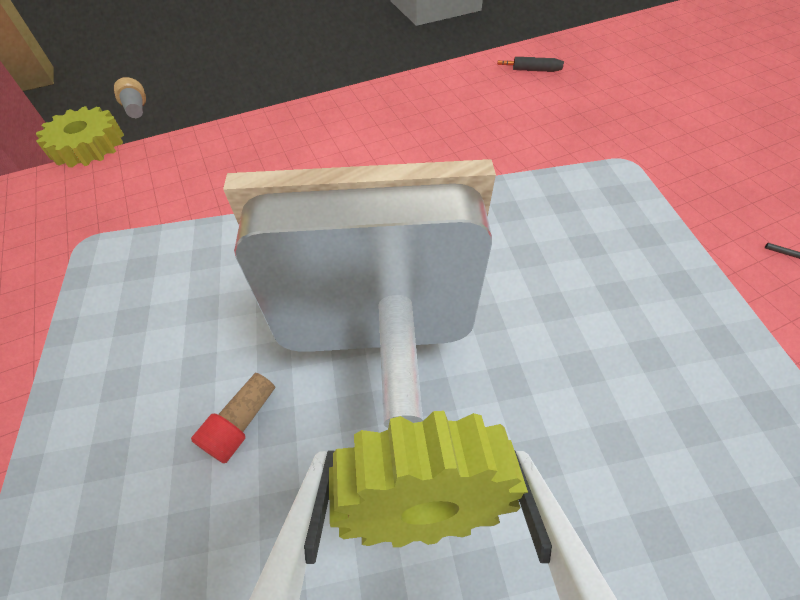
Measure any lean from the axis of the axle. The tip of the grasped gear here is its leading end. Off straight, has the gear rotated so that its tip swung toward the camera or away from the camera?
Away from the camera
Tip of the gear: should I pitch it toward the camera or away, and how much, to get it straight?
Toward, 9.4°
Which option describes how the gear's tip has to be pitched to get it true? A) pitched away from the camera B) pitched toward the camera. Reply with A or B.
B
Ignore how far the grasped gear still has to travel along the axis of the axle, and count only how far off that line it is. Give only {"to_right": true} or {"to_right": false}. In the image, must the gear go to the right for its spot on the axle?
{"to_right": false}
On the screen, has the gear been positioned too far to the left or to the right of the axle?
It has been positioned too far to the right.
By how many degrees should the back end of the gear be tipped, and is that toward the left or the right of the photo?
4.1°, toward the left.
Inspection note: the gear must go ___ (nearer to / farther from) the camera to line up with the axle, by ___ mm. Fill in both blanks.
Farther from, 14 mm
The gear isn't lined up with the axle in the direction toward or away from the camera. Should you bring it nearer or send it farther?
Farther
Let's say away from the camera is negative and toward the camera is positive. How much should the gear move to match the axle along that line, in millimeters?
-14 mm
